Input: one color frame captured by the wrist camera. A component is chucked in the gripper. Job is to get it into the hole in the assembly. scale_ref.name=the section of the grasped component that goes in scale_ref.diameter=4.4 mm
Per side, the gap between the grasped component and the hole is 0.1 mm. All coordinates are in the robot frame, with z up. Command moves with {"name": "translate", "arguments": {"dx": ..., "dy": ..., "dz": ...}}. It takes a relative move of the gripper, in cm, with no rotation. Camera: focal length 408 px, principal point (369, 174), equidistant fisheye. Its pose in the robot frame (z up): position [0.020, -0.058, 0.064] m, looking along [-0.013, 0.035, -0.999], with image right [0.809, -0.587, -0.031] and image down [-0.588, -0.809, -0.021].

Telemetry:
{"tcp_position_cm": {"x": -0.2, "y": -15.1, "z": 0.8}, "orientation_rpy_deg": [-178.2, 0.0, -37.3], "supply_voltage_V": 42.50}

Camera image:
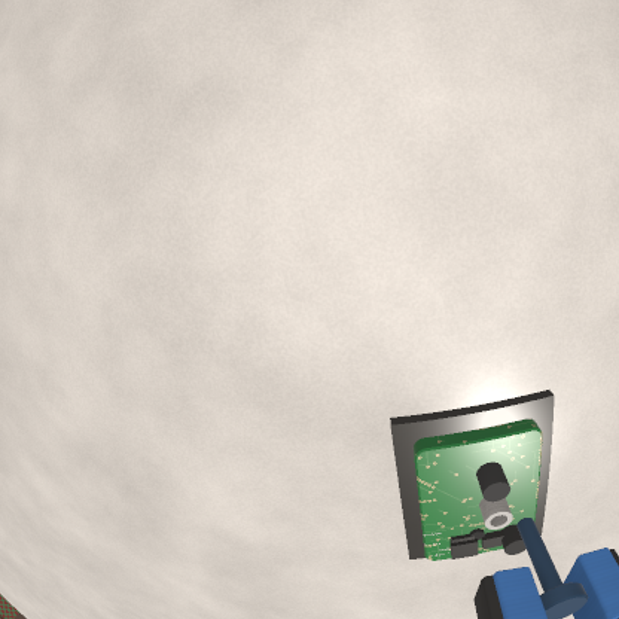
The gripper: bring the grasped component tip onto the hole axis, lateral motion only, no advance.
{"name": "translate", "arguments": {"dx": -0.5, "dy": 0.4, "dz": 0.0}}

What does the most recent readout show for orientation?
[-178.2, 0.0, -37.3]
